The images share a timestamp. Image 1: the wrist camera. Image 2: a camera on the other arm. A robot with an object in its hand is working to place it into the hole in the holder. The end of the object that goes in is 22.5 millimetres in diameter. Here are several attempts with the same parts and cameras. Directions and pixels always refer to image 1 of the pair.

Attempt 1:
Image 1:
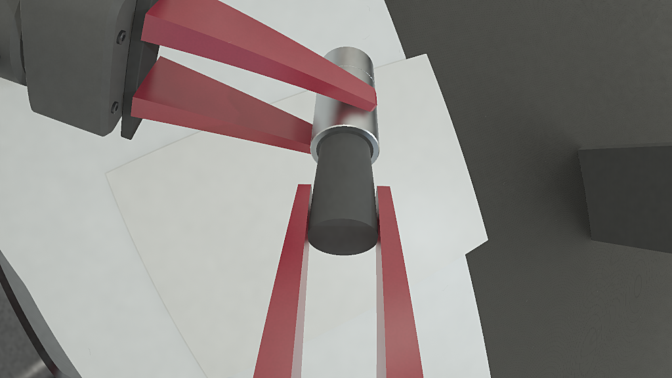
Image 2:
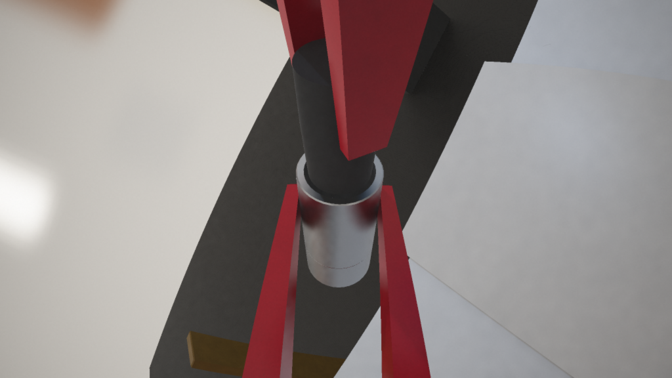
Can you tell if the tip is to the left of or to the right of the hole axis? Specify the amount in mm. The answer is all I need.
0.0 mm
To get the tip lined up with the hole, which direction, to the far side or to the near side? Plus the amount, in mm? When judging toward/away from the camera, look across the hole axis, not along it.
0.0 mm
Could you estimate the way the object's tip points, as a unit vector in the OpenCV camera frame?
[0.03, -0.78, 0.63]
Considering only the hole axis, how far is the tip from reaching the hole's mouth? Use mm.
0.2 mm

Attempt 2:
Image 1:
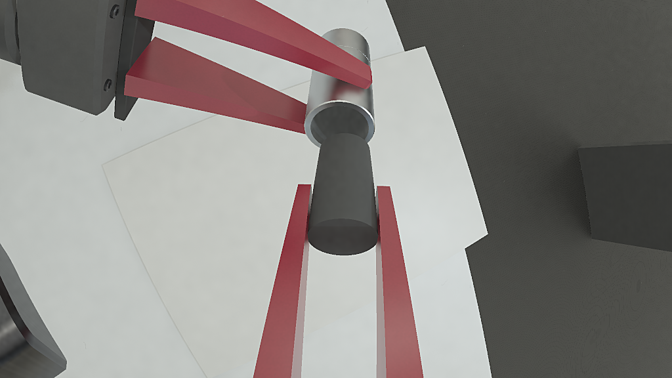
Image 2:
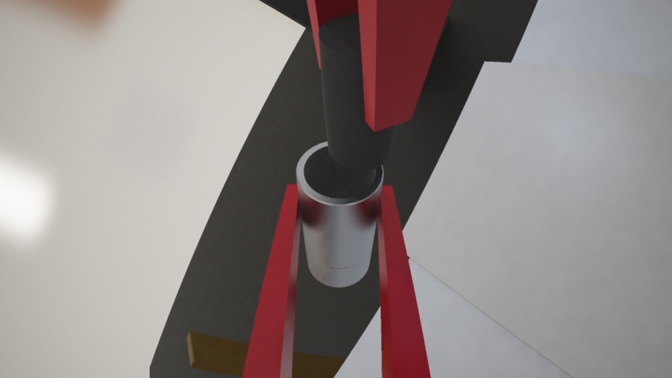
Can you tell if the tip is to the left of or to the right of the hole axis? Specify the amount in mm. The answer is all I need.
2.4 mm right
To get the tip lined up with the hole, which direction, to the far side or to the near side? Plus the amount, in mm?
8.2 mm to the near side
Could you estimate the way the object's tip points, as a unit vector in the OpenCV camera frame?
[0.03, -0.78, 0.63]
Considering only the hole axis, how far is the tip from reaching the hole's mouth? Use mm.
4.5 mm

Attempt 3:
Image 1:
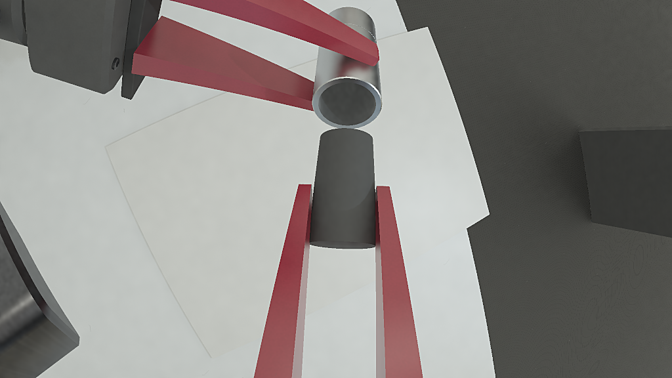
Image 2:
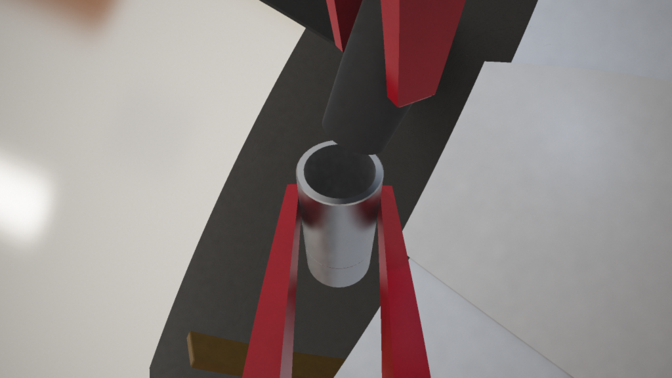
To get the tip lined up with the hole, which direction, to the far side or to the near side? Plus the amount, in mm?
4.8 mm to the near side
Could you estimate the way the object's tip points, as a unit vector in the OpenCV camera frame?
[0.05, -0.96, 0.26]
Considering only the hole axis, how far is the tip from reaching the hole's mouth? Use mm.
14.2 mm

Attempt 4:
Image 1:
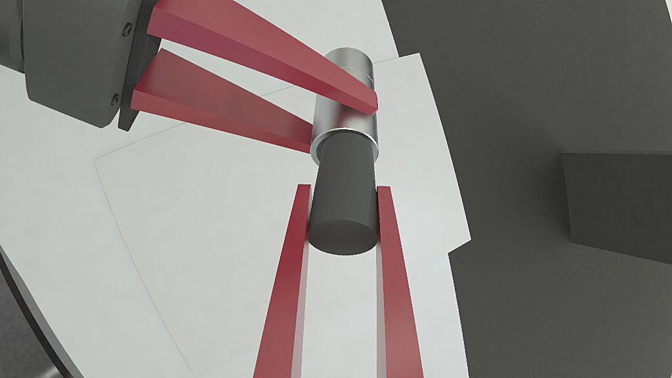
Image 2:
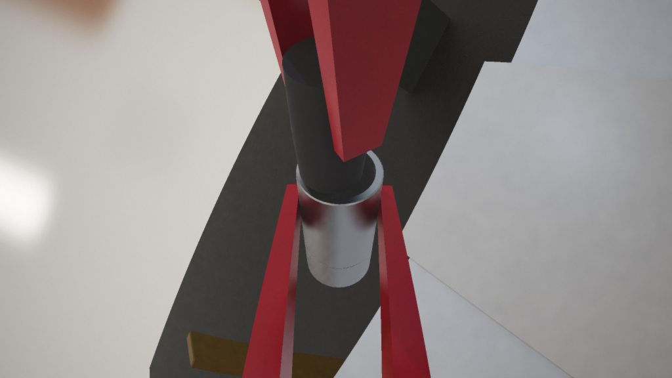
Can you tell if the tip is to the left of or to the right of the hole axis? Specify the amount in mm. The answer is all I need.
1.4 mm right
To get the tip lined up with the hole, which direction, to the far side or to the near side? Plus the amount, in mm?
2.4 mm to the far side
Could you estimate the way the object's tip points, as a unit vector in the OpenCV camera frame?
[0.07, -0.79, 0.61]
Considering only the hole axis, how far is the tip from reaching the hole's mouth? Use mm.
0.8 mm
